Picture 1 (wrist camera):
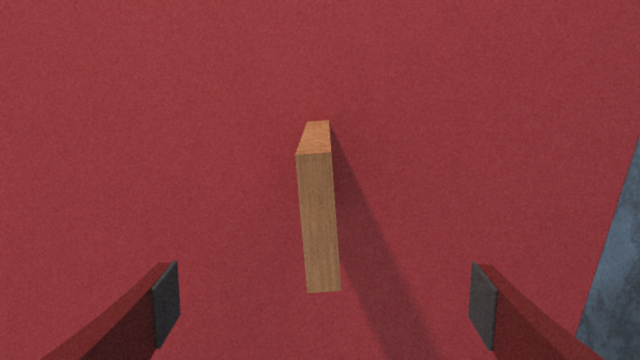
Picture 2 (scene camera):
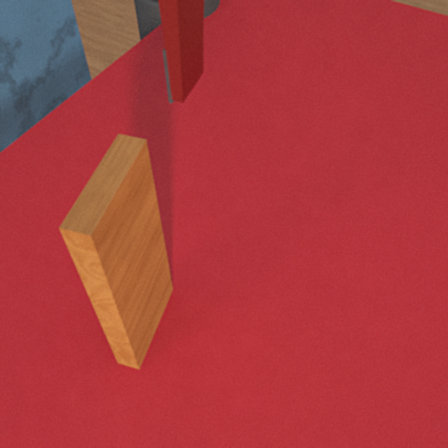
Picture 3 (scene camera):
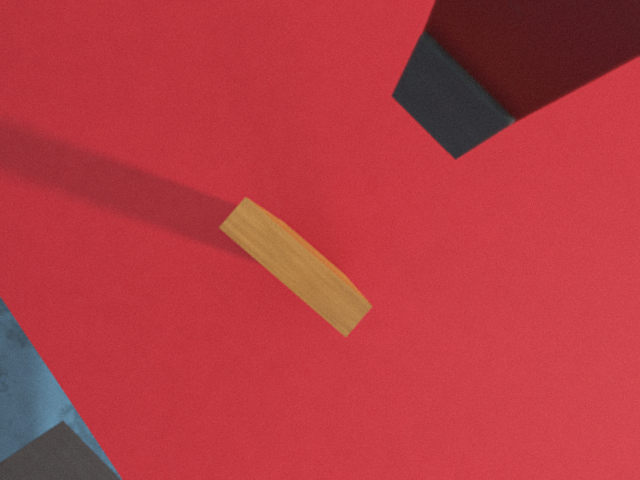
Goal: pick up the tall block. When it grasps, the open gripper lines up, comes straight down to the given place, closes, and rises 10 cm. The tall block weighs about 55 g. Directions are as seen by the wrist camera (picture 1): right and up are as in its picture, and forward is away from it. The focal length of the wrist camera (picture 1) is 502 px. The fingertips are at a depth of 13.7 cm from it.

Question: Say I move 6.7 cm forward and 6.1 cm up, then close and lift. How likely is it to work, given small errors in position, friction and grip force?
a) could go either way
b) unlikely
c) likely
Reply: b

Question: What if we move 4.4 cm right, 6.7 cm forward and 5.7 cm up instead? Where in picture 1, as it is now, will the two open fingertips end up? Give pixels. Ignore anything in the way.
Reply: (334, 113) and (529, 113)

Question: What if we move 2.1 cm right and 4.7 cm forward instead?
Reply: (271, 260) and (488, 261)
